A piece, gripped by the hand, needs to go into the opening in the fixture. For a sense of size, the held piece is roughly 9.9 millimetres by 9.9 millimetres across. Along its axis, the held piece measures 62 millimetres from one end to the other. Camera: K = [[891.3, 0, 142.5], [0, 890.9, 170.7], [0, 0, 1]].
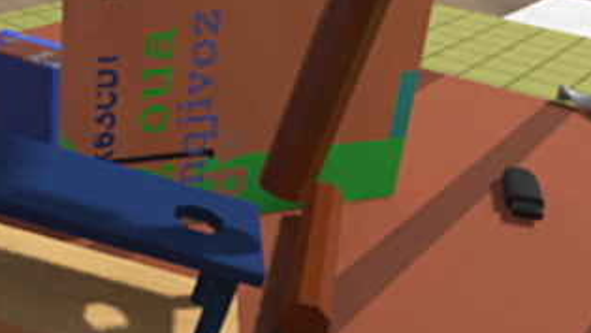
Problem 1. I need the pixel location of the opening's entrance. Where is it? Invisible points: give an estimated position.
(199, 218)

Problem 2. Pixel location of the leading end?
(283, 189)

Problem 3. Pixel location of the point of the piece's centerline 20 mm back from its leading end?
(320, 95)

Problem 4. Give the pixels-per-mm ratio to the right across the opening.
5.0

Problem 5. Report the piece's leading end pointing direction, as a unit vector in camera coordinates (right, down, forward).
[-0.27, 0.87, 0.41]

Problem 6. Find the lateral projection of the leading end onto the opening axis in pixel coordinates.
(217, 168)

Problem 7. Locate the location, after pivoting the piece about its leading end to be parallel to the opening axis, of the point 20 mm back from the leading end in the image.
(320, 95)

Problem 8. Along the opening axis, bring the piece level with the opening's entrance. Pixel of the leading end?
(263, 238)

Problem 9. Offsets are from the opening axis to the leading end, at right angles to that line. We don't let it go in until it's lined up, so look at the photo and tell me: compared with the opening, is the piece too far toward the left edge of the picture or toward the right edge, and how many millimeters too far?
Toward the right edge, 13 mm
